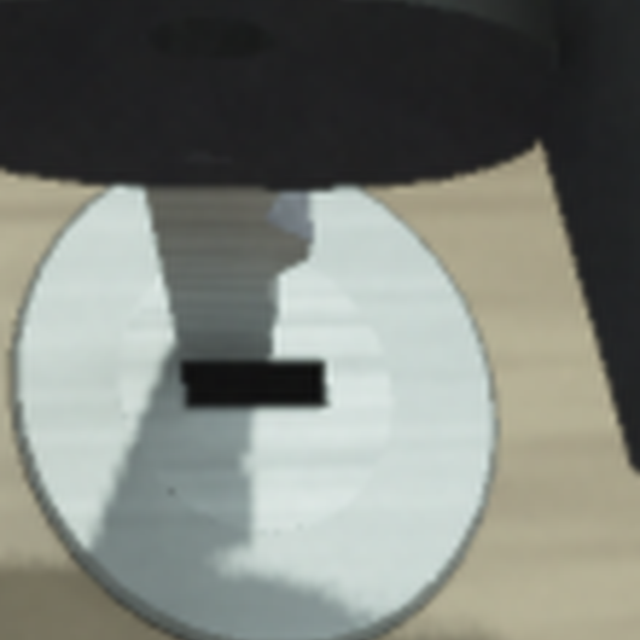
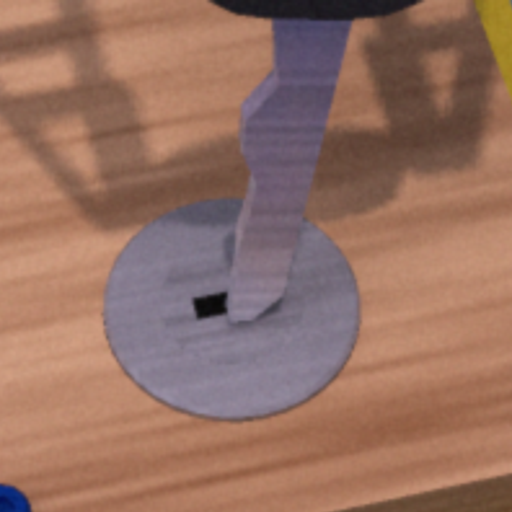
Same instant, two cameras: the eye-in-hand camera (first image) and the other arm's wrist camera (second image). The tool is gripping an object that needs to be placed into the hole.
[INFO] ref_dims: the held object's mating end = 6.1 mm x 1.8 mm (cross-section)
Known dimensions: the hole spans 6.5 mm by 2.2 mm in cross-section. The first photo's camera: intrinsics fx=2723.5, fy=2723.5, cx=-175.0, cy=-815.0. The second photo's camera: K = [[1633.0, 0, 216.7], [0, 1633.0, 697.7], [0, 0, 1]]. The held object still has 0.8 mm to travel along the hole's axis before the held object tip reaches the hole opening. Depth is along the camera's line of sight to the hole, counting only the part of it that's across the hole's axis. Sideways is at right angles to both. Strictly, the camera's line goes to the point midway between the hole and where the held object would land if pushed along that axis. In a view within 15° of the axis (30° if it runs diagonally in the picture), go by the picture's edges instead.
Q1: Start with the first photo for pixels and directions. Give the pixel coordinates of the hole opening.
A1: (254, 384)

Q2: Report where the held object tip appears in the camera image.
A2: (248, 339)

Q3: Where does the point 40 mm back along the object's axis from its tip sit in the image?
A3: (216, 65)

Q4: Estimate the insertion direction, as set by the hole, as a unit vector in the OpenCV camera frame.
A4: [-0.01, 0.66, 0.75]

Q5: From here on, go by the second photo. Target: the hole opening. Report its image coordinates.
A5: (232, 301)

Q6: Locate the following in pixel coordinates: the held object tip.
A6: (238, 312)

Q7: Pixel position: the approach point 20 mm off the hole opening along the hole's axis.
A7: (236, 141)

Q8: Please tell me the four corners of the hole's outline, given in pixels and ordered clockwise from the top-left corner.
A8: (191, 298), (266, 283), (272, 304), (197, 320)

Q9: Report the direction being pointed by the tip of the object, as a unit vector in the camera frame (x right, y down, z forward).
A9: [-0.14, 0.48, 0.87]

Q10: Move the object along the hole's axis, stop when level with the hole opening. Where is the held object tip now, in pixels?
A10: (238, 318)

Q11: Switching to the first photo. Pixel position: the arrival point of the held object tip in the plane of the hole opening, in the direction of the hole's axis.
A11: (246, 345)

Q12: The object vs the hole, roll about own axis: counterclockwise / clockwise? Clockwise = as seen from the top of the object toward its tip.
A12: Clockwise

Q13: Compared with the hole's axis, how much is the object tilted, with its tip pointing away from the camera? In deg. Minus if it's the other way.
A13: 10

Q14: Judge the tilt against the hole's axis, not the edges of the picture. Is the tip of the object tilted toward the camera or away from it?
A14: away

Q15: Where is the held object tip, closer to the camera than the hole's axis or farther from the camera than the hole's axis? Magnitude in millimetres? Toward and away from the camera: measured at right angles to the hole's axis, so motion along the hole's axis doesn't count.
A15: Farther, 1.4 mm
